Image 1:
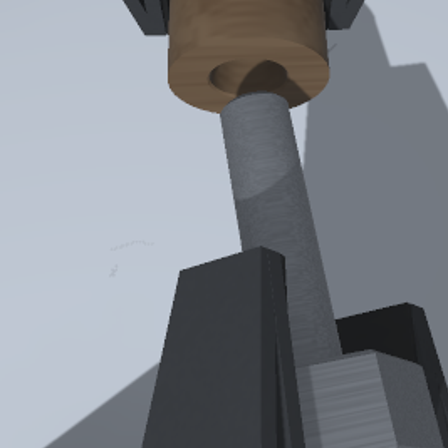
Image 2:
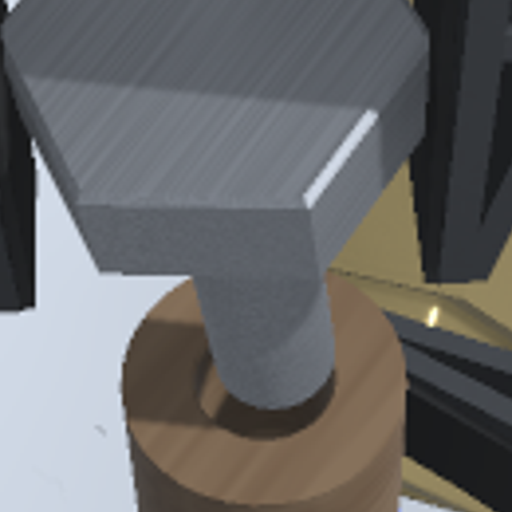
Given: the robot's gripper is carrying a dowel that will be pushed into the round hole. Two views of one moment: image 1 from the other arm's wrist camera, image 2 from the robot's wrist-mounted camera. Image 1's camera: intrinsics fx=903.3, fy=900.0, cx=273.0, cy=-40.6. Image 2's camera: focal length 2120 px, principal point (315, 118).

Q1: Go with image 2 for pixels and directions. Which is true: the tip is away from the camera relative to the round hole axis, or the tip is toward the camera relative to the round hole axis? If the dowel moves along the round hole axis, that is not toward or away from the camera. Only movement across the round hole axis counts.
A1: toward
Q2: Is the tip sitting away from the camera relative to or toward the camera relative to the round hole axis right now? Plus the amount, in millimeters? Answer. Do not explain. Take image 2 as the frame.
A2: toward, 1.2 mm
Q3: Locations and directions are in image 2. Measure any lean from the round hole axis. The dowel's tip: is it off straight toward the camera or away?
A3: Away, by 7°.
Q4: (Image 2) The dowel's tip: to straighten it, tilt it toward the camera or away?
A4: Toward, by 7°.
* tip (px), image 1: (253, 105)
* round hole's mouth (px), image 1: (248, 79)
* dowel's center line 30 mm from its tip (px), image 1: (300, 355)
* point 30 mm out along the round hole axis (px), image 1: (256, 319)
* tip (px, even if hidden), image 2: (275, 357)
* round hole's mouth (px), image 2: (263, 377)
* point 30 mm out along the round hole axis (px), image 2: (253, 124)
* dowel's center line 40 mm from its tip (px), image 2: (212, 51)
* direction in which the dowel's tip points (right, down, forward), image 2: [0.07, 0.52, 0.85]
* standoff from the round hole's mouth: 4.6 mm
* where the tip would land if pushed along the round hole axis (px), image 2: (276, 391)
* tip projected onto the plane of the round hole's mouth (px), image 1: (252, 73)
